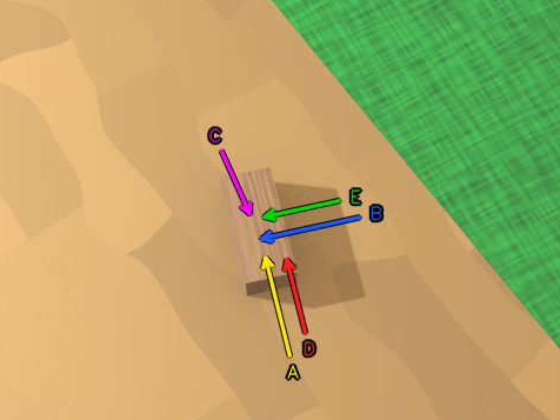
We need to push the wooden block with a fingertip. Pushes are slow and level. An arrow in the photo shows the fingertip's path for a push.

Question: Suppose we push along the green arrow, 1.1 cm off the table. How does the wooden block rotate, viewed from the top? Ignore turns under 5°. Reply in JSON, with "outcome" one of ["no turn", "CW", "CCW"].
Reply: {"outcome": "CCW"}
